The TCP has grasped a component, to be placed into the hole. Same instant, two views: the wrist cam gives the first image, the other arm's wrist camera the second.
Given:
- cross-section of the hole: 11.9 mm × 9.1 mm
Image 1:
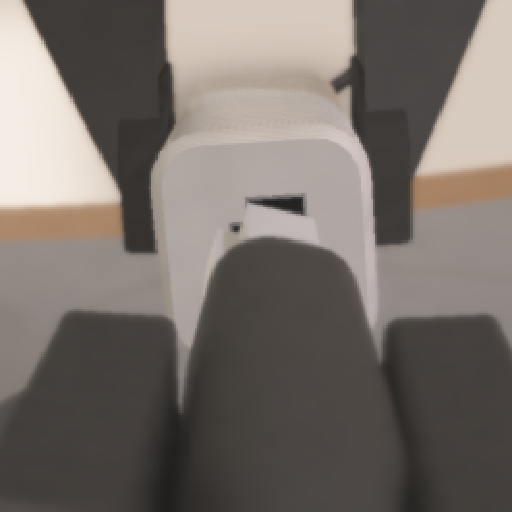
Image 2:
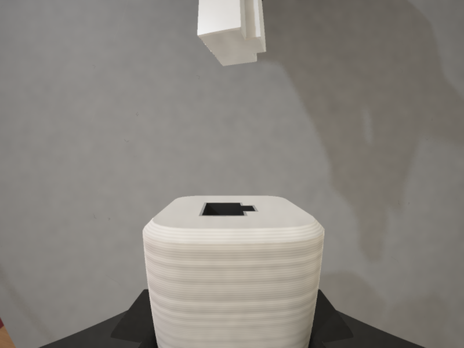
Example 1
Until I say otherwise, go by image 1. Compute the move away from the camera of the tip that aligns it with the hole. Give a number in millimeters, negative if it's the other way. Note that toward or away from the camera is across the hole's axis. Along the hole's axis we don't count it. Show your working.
Image 1: tip at (266, 262), hole at (278, 242)
Image 2: tip at (230, 50), hole at (223, 208)
Let g be the gap along the axis, d the offset away from image 1's camera, and s the offset to the right in image 1
s ≈ -1.4 mm
In image 1 it looks 2.0 mm out along the axis: 0.31 g + 0.95 d + 0.02 s = 2.0
In image 2 it looks 25.1 mm out along the axis: 0.98 g + 0.19 d + 0.01 s = 25.1
Solving: g = 26.9 mm, d = -6.6 mm
=> +6.6
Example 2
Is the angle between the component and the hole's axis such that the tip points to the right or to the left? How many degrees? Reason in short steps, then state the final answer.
Tip at (266, 262)
30 mm back along its center line: (276, 434)
If it were straight, that would be at (266, 406)
The difference has a component of 10.0 px to the right
At about 15.06 px/mm, that's 10.0 / 15.06 = 0.7 mm
Its rear end leans asin(0.7 / 30) = 1° that way, so its tip points to the left
=> 1° left
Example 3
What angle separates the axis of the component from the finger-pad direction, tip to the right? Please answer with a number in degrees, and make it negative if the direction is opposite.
-2
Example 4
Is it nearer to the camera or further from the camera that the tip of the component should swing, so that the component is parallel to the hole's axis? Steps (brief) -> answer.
If it were straight, the component would be seen about 19° from end-on
It's seen about 24° from end-on
Its rear end leans 24 - 19 = 5° further from the camera, so its tip points nearer to the camera
=> further
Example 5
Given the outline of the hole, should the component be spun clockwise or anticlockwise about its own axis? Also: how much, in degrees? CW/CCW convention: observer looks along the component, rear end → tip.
18° anticlockwise
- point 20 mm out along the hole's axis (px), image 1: (281, 298)
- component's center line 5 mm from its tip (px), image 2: (229, 25)
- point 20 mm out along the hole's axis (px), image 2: (223, 99)
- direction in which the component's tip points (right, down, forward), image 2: [0.02, 1.00, -0.02]
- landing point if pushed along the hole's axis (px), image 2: (229, 217)
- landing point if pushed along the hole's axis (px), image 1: (266, 192)
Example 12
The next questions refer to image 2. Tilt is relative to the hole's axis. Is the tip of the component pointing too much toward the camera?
Yes
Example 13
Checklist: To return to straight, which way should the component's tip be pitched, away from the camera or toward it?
The tip should be pitched 4° away from the camera.
